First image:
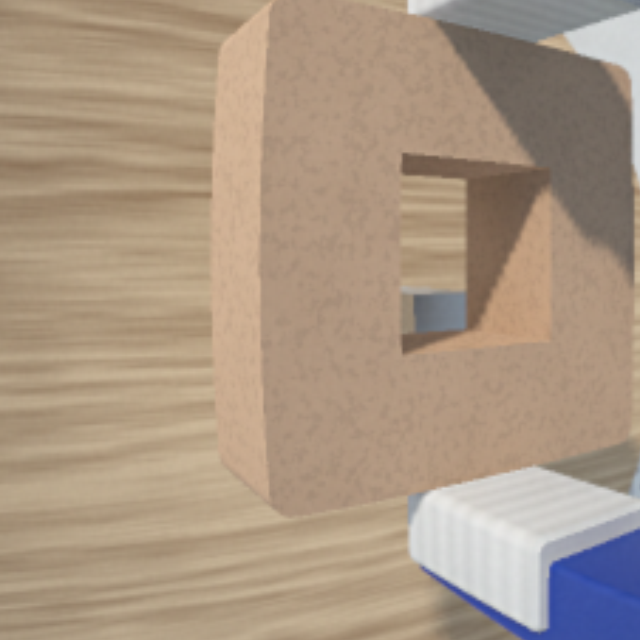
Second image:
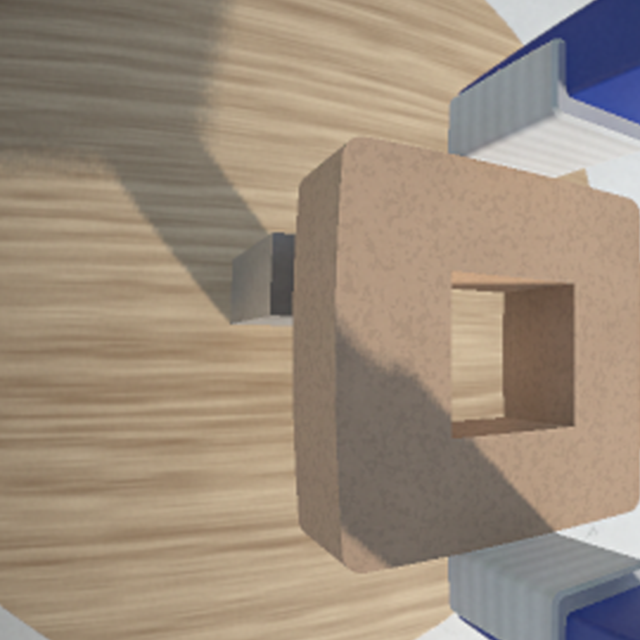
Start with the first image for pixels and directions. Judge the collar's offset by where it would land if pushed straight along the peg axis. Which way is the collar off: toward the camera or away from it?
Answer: Toward the camera, 17.2 mm.

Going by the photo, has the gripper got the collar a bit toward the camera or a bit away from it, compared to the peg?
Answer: A bit toward the camera, 17.2 mm.

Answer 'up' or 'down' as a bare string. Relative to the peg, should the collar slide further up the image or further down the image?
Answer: down

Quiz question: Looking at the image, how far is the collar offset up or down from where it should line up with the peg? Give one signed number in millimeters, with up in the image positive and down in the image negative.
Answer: +9.8 mm

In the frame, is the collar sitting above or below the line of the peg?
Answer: Above
